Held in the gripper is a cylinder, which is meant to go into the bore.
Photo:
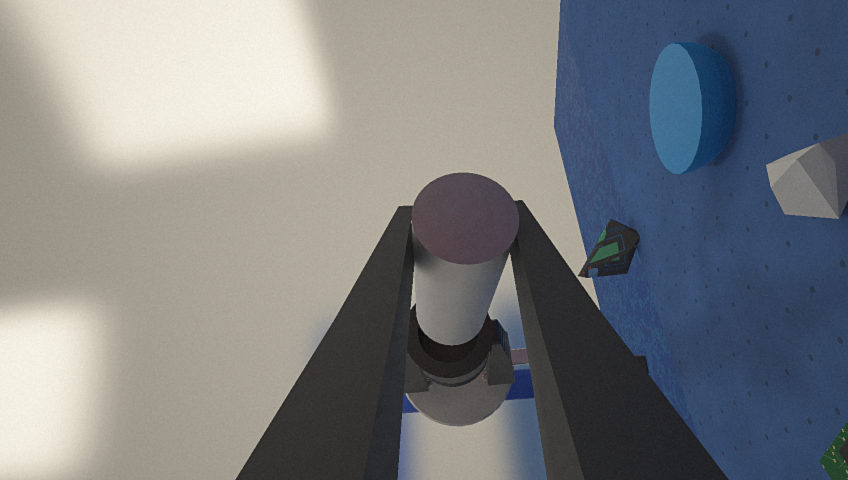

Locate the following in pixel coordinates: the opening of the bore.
(448, 331)

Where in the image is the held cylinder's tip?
(450, 311)

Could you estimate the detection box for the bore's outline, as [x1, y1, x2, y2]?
[418, 302, 478, 362]

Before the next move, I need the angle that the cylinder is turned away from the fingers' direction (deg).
63

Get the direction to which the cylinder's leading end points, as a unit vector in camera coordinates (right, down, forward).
[0.00, 0.47, 0.88]

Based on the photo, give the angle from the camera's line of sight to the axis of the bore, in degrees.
11

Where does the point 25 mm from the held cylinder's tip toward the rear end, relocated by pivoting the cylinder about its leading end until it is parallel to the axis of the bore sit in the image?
(447, 290)

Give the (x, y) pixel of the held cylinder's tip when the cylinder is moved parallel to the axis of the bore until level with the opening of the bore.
(453, 326)

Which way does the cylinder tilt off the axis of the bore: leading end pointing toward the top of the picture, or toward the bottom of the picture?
down

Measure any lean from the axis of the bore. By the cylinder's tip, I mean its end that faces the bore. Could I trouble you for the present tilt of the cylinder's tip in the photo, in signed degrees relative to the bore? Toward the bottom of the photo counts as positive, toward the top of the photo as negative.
+6°

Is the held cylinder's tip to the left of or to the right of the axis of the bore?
right

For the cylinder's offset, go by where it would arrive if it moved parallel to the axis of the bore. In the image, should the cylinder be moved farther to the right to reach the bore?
No

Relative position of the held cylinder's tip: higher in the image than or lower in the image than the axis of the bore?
higher

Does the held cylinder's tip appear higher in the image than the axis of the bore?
yes

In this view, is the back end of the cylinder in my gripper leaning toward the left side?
No

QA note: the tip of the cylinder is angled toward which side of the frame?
Left
